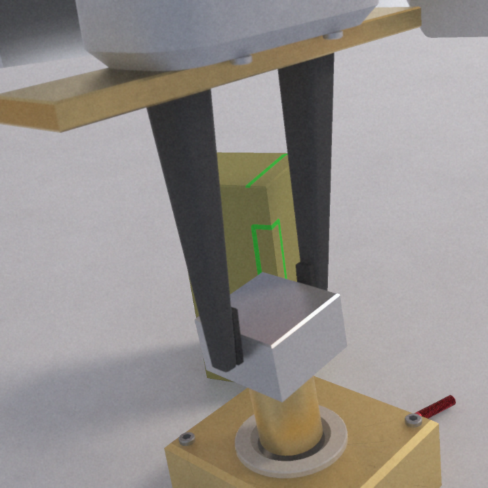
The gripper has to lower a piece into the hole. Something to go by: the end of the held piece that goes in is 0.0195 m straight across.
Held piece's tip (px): x=290, y=433
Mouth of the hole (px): x=290, y=434
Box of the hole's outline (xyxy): [256, 414, 324, 456]
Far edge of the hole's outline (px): x=287, y=414
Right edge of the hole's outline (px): x=324, y=430
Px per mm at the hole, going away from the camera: 2.0
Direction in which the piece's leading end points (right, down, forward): [0.17, 0.88, 0.44]
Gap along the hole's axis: 0.8 mm
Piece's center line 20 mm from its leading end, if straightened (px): x=283, y=378
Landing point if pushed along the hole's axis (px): x=291, y=435
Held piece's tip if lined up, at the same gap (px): x=290, y=432
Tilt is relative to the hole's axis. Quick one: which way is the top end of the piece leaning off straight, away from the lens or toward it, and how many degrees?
Toward the lens, 3°
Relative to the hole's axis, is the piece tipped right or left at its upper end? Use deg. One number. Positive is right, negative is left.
-2
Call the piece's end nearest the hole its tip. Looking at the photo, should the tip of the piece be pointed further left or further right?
It should be pointed further left.
